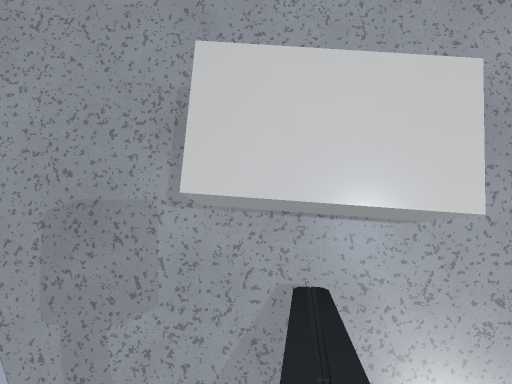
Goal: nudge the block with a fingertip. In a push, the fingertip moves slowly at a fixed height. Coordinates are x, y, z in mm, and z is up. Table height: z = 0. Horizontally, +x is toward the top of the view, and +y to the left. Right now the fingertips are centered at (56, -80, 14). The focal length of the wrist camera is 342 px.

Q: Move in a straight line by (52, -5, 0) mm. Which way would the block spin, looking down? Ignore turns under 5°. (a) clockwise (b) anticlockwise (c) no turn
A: c

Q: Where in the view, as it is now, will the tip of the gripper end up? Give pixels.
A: (317, 165)

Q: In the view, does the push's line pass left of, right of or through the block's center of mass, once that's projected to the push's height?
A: Through it
